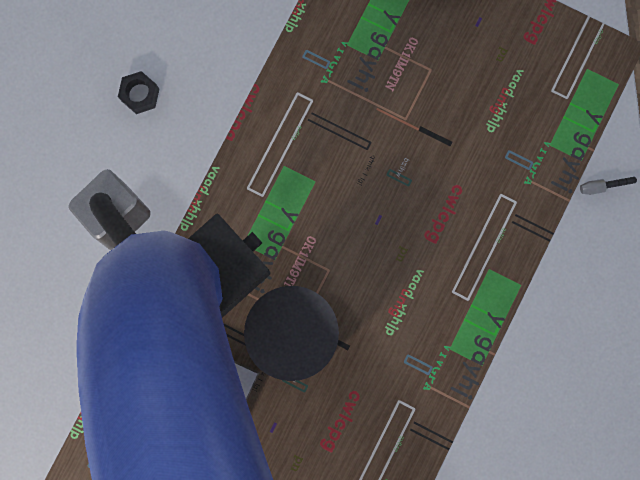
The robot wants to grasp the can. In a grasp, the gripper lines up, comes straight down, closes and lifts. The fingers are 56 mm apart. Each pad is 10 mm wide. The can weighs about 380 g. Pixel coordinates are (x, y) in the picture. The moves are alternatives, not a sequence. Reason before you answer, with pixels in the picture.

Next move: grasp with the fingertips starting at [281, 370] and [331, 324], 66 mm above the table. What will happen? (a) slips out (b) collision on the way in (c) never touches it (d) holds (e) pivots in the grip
Way in: a finger hits the can at [338, 328].
Answer: b

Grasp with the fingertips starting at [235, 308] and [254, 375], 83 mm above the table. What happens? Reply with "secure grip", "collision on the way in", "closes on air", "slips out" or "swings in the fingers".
Way in: clear.
The fingers overlap it by 27 mm from their tips.
They meet a corner or a slope.
That's too steep for friction to hold.
Answer: slips out
